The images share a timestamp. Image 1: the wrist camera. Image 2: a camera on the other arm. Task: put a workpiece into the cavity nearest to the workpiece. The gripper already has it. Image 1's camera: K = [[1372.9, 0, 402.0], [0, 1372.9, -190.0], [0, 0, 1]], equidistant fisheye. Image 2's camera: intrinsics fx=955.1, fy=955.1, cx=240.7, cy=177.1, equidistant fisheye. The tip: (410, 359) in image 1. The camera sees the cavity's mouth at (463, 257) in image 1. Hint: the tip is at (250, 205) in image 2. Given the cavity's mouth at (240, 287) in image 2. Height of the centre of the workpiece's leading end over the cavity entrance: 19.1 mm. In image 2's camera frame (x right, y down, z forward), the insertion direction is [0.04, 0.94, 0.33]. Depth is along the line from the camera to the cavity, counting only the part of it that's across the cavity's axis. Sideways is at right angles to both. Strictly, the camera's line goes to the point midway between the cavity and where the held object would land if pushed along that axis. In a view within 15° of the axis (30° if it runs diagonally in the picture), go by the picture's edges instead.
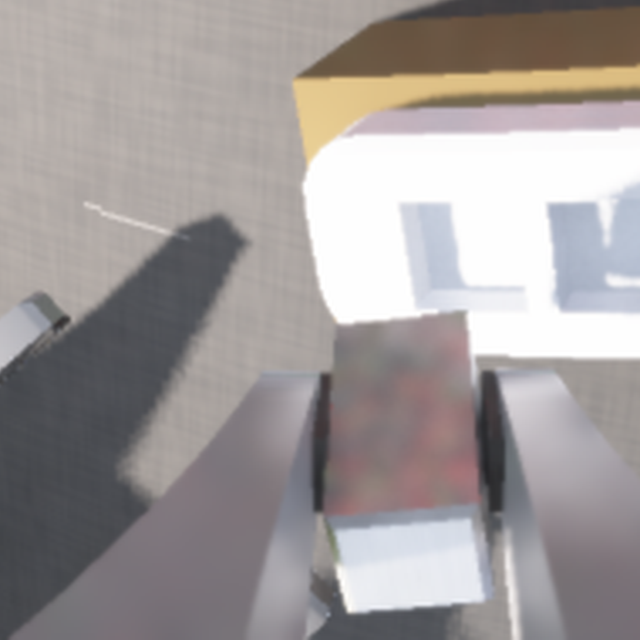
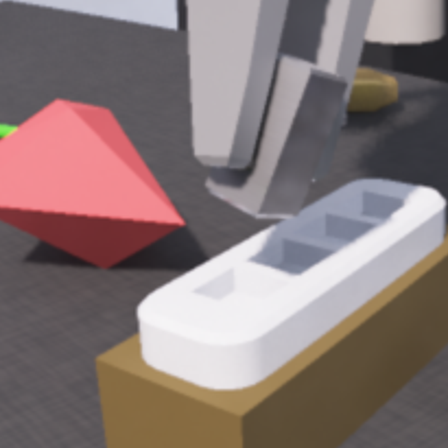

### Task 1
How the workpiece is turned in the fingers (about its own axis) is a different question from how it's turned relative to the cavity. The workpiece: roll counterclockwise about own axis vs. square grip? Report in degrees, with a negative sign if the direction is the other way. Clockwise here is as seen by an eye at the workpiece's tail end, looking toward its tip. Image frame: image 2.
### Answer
7
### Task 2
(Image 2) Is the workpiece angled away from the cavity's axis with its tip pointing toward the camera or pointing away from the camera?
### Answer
toward
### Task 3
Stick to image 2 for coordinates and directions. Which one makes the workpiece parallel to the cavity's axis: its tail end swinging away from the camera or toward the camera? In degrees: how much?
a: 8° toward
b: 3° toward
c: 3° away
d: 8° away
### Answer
a
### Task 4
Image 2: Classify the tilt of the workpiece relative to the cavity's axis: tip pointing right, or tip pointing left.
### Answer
left
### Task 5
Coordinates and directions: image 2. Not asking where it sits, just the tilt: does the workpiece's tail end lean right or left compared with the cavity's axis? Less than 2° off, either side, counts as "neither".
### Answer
right
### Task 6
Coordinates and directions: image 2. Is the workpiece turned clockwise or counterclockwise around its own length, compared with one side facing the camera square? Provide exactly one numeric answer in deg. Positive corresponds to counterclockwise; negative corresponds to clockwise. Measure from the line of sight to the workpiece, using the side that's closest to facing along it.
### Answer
-34
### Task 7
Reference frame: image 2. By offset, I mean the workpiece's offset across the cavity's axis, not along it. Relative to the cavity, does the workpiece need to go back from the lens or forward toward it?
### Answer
Back from the lens, 2.2 mm.
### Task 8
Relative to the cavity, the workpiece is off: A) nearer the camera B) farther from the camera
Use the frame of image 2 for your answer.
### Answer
A
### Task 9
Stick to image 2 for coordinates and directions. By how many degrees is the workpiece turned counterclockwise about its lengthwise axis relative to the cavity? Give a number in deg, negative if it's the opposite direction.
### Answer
-3
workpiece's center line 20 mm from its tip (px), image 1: (410, 488)
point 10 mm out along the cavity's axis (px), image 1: (434, 294)
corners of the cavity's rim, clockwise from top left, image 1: (396, 200), (514, 200), (530, 314), (414, 310)
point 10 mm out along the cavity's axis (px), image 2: (238, 243)
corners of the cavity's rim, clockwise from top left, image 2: (189, 291), (233, 266), (290, 282), (247, 309)
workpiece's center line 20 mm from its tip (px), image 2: (285, 112)
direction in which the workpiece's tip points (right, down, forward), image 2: [-0.34, 0.92, 0.19]
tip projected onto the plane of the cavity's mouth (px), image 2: (253, 291)
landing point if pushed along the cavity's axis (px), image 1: (467, 283)
